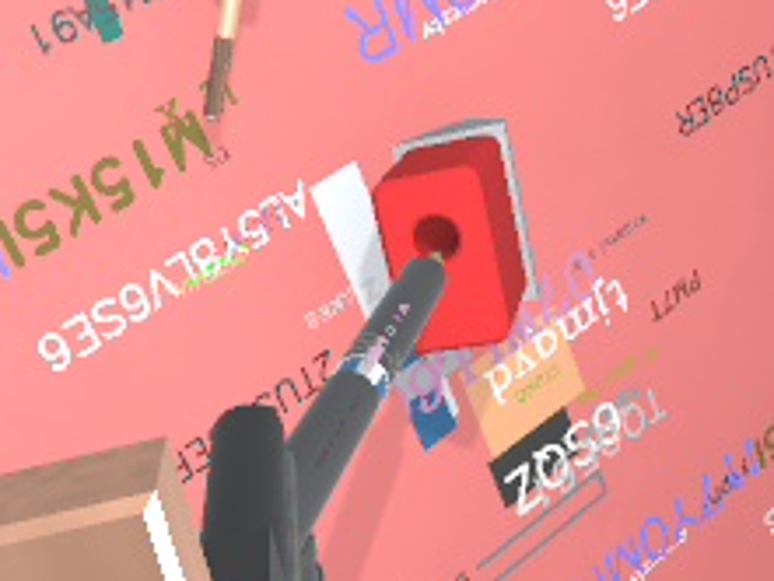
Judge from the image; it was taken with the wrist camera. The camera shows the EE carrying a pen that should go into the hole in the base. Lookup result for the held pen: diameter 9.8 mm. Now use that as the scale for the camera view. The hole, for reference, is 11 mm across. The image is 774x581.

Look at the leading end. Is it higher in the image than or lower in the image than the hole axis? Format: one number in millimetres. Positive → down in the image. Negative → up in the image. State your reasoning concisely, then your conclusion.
Leading end at (439, 252), hole at (434, 240)
Gap along the axis ≈ 11.1 mm
Pushed straight in, it lands at (448, 238)
Its miss has a component of 3.6 px up in the image
Scale that way ≈ 4.11 px/mm
Offset = 3.6 / 4.11 = 0.9 mm
Answer: -0.9
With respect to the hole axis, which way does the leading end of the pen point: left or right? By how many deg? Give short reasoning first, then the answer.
Leading end at (439, 252)
50 mm back along its center line: (389, 333)
If it were straight, that would be at (389, 334)
The difference has a component of 0.2 px left
At about 5.28 px/mm, that's 0.2 / 5.28 = 0.0 mm
Its tail end leans asin(0.0 / 50) = 0° that way
Answer: 0°
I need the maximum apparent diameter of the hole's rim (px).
47
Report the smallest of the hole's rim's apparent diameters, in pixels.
44
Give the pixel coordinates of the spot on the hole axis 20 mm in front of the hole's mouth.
(417, 267)
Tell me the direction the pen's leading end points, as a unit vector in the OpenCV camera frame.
[0.31, -0.40, 0.86]
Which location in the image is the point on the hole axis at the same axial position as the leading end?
(425, 255)
